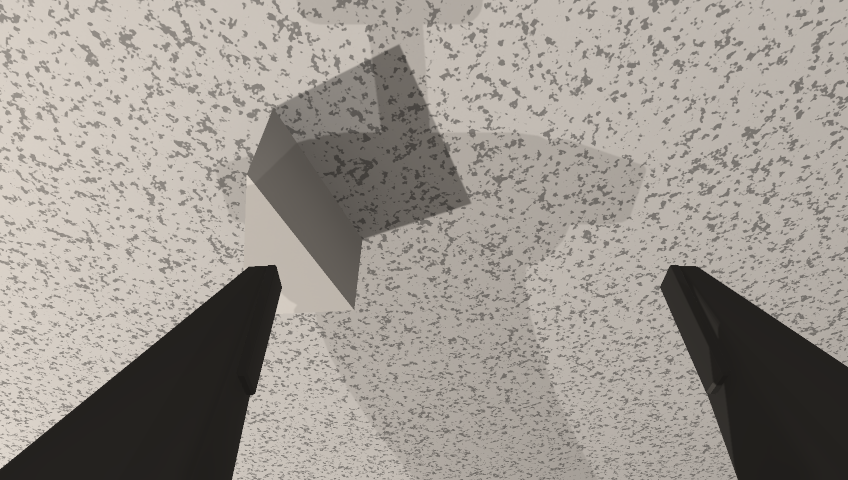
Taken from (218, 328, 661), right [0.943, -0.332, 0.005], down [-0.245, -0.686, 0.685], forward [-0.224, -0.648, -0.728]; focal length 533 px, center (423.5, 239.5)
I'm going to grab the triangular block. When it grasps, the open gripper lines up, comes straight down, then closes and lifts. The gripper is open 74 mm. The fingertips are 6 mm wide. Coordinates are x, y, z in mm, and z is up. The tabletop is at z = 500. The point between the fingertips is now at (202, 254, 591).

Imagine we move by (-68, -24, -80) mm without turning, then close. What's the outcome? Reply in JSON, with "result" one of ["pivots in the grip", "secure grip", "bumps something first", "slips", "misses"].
{"result": "secure grip"}
